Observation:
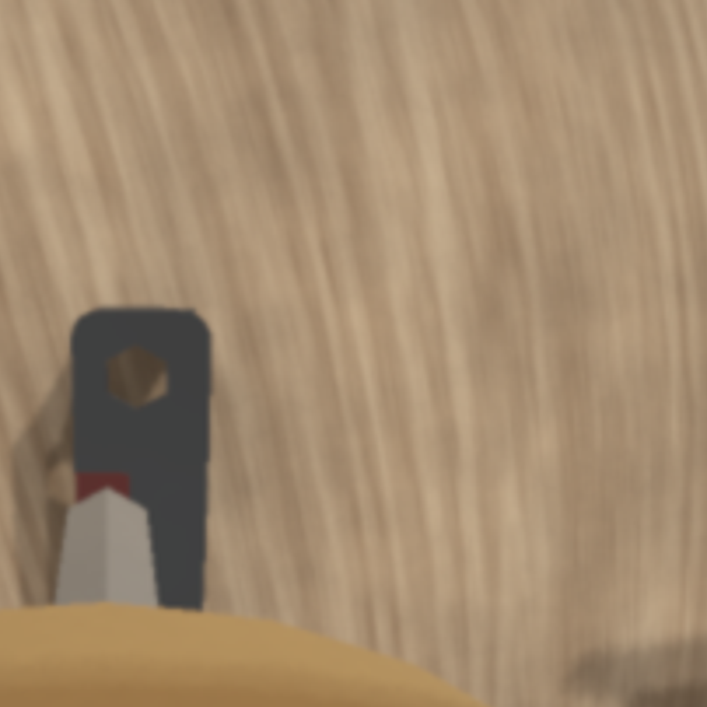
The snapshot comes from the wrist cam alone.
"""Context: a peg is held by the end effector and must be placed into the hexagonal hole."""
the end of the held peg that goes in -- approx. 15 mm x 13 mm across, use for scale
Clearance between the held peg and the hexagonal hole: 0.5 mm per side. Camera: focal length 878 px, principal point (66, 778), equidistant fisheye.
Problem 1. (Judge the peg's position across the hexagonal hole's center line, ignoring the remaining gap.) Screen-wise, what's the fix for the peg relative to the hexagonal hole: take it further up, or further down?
Take it further up on the screen.
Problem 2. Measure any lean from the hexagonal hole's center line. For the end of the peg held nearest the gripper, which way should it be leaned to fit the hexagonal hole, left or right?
left
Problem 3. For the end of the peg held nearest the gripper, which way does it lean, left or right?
right
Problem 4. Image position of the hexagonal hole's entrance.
(136, 377)
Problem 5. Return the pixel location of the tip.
(106, 530)
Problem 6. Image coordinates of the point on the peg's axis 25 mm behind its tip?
(106, 586)
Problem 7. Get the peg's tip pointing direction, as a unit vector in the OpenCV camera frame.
[0.05, -0.57, 0.82]
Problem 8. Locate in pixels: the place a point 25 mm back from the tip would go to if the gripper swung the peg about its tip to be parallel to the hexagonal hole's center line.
(90, 586)
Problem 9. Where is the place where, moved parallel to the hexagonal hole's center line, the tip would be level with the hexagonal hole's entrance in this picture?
(134, 436)
